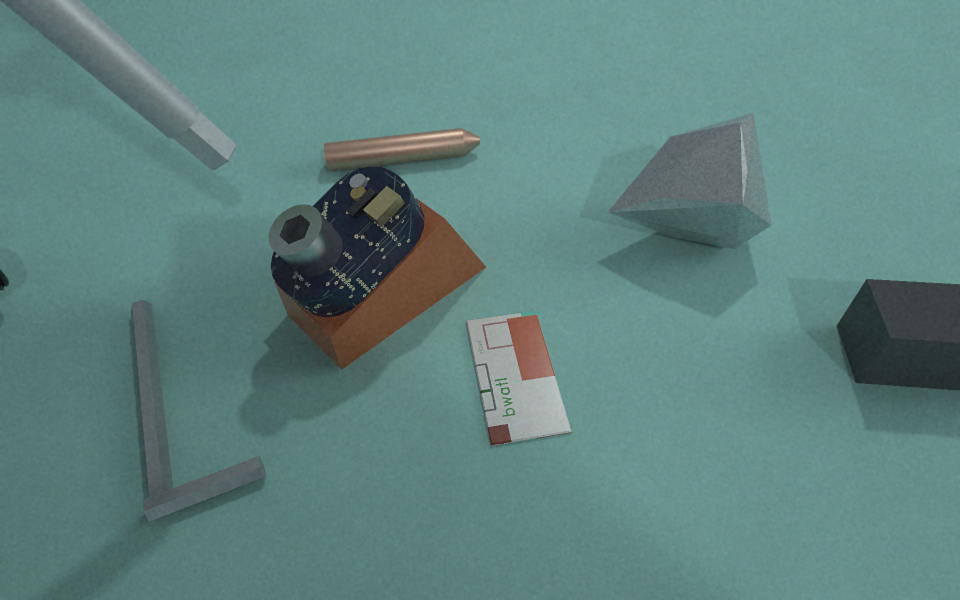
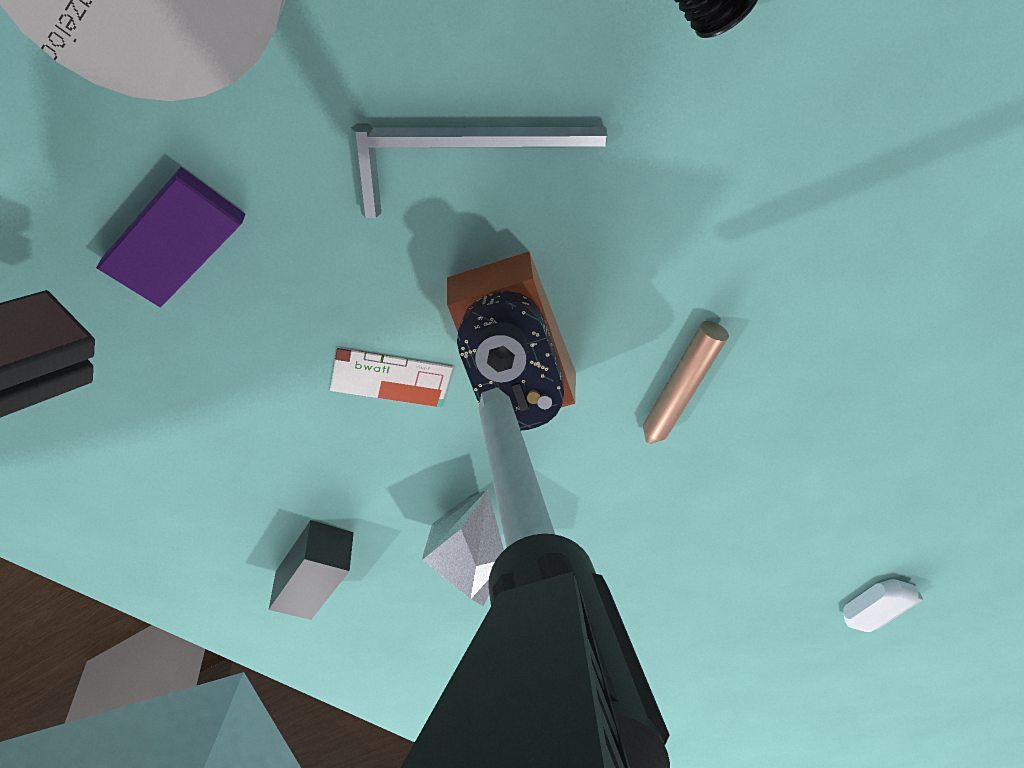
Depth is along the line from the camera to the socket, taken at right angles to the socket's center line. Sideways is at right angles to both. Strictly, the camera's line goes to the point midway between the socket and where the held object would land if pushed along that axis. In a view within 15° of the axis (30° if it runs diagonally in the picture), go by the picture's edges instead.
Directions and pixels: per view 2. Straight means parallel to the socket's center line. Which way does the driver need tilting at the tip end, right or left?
Right
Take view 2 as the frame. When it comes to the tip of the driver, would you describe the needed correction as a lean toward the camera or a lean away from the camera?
Toward
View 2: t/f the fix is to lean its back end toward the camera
false
